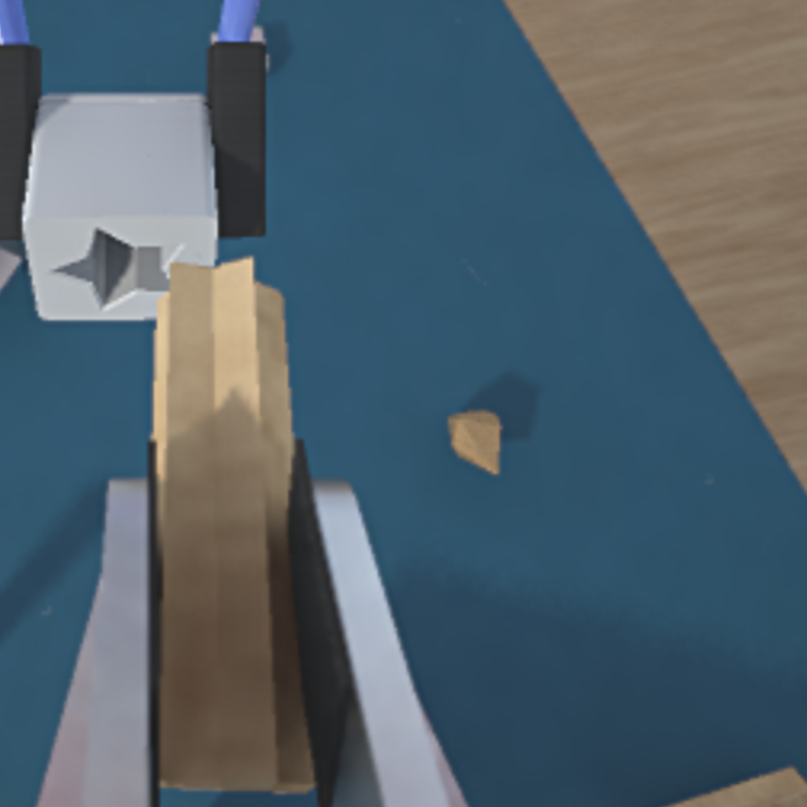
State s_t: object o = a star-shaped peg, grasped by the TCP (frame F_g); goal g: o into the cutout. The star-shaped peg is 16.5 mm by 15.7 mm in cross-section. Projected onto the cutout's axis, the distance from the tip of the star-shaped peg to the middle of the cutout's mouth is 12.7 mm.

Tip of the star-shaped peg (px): (216, 282)
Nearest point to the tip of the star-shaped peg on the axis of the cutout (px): (120, 346)
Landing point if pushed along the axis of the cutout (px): (211, 206)
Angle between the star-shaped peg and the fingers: 24 degrees

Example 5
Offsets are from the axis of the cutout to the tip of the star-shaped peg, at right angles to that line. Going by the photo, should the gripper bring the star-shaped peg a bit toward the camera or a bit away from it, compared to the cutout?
A bit away from the camera, 15.4 mm.

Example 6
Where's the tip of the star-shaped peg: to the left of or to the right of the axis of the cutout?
Right

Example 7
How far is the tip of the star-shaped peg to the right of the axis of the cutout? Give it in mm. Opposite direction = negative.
13.1

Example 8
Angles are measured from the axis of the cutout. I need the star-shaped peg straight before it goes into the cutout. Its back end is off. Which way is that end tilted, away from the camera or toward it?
Away from the camera.

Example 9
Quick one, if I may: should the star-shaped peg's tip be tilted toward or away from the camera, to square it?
Away

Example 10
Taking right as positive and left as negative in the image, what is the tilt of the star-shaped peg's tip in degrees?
2°

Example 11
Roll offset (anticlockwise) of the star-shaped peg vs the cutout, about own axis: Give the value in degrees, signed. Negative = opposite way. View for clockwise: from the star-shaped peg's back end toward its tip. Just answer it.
27

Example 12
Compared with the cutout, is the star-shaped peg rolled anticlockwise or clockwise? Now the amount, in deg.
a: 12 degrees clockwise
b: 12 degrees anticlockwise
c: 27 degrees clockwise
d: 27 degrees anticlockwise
d
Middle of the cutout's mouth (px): (122, 271)
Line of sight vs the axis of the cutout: 55 degrees
